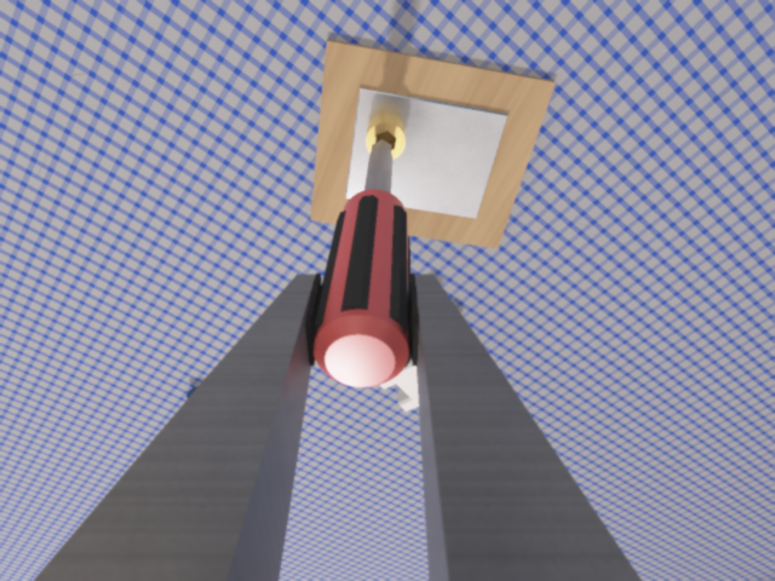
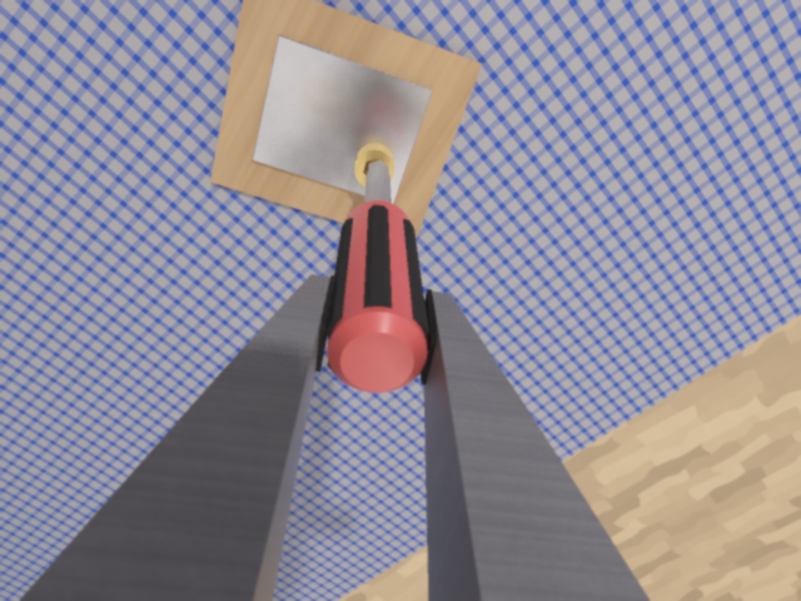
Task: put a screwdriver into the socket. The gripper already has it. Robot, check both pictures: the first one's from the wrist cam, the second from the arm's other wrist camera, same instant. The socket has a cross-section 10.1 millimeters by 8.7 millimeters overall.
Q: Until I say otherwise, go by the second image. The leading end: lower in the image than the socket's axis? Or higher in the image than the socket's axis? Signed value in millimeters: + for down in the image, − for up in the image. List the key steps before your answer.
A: Leading end at [378, 170], socket at [374, 169]
Gap along the axis ≈ 5.7 mm
Pushed straight in, it lands at [378, 167]
Its miss has a component of 2.6 px up in the image
Scale that way ≈ 2.33 px/mm
Offset = 2.6 / 2.33 = 1.1 mm
Answer: -1.1
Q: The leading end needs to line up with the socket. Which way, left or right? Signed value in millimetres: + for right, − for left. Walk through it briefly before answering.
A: Leading end at [378, 170], socket at [374, 169]
Gap along the axis ≈ 5.7 mm
Pushed straight in, it lands at [378, 167]
Its miss has a component of 4.0 px right
Scale that way ≈ 2.34 px/mm
Offset = 4.0 / 2.34 = 1.7 mm
Answer: -1.7
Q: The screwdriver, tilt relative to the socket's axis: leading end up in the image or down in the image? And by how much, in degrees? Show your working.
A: Leading end at [378, 170]
50 mm back along its center line: [378, 215]
If it were straight, that would be at [376, 209]
The difference has a component of 5.7 px down in the image
At about 2.83 px/mm, that's 5.7 / 2.83 = 2.0 mm
Its tail end leans asin(2.0 / 50) = 2° that way, so its leading end points up in the image
Answer: 2° up
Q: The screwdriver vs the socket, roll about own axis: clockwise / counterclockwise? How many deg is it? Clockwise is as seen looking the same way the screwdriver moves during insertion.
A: 10° counterclockwise
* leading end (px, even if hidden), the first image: [381, 150]
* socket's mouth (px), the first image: [385, 142]
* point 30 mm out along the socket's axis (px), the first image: [384, 171]
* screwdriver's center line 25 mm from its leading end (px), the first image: [379, 172]
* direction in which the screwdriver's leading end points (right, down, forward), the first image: [0.03, -0.57, 0.82]
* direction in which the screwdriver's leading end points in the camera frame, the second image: [-0.03, -0.51, 0.86]
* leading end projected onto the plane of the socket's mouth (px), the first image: [382, 145]
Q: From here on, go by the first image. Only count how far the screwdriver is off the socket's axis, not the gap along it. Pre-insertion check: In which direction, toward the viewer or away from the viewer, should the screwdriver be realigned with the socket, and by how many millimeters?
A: Toward the viewer, 1.5 mm
